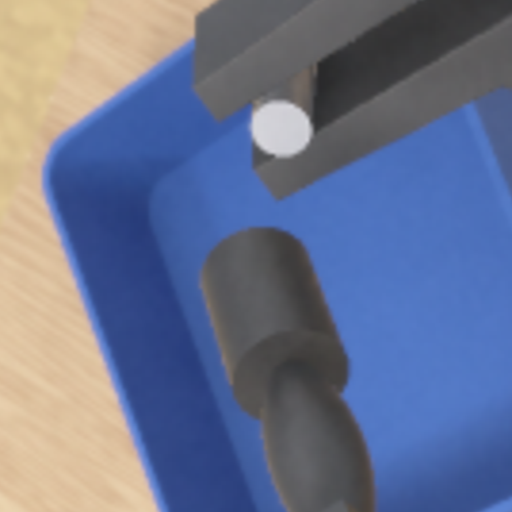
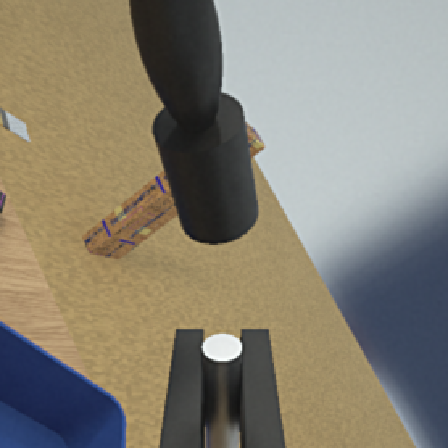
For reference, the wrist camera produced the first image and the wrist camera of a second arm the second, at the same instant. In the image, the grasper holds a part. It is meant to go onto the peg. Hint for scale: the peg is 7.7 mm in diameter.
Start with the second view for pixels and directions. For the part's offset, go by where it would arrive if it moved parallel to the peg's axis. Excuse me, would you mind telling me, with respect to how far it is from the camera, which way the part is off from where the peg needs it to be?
Too far from the camera

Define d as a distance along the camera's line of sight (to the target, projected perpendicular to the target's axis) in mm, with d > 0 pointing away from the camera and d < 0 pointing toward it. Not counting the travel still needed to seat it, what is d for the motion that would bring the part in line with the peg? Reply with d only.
-1.8

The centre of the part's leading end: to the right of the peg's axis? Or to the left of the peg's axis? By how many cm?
left, 0.04 cm

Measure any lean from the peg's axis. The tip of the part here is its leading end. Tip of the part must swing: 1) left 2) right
1

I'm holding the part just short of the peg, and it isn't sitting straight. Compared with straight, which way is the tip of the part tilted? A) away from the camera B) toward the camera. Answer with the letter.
A

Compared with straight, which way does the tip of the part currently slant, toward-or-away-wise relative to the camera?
Away from the camera

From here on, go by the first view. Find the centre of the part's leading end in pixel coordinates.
x=256, y=273

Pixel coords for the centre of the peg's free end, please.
x=281, y=129

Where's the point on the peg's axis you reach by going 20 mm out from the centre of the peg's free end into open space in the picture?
x=271, y=220

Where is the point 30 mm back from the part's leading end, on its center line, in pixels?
x=314, y=448

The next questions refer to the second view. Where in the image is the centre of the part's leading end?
x=219, y=215

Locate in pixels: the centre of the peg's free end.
x=222, y=347

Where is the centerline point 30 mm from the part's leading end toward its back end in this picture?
x=180, y=46

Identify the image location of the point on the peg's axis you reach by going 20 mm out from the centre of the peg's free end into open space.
x=222, y=264

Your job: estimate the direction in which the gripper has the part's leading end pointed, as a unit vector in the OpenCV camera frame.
[0.16, 0.52, 0.84]

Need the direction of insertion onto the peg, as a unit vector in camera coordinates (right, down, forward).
[0.00, 0.71, 0.71]

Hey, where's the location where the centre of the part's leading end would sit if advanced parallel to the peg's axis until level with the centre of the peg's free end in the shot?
x=220, y=340

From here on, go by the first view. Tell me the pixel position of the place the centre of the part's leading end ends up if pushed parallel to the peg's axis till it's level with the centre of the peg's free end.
x=271, y=138
